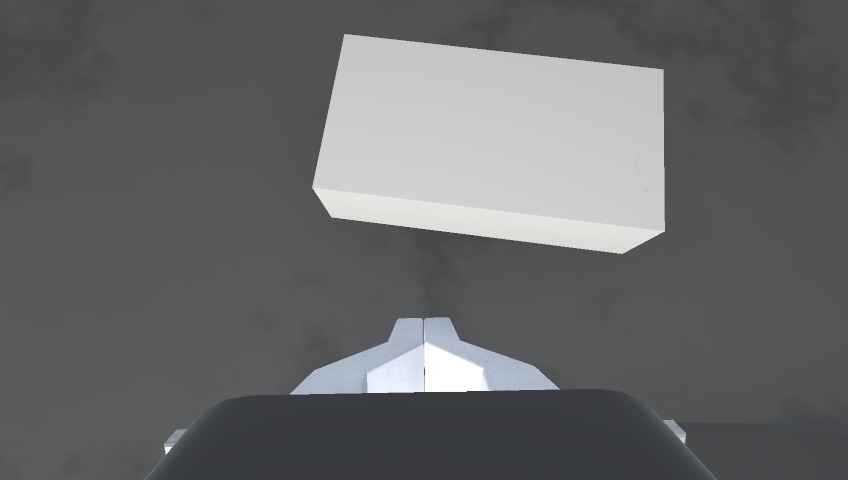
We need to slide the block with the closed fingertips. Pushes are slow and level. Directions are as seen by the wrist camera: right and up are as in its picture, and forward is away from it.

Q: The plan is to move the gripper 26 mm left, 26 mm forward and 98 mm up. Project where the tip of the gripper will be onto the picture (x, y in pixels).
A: (360, 83)

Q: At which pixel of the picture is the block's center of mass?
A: (488, 147)

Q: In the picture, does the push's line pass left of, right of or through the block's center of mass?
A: Left of it

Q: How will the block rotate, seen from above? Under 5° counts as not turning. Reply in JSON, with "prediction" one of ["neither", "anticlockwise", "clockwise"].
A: {"prediction": "clockwise"}

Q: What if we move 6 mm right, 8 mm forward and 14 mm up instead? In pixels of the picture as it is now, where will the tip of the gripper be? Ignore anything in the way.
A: (440, 299)

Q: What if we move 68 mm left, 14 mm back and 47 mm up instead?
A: (204, 201)

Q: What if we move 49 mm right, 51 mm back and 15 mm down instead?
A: (636, 458)

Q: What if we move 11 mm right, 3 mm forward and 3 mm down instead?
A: (455, 350)
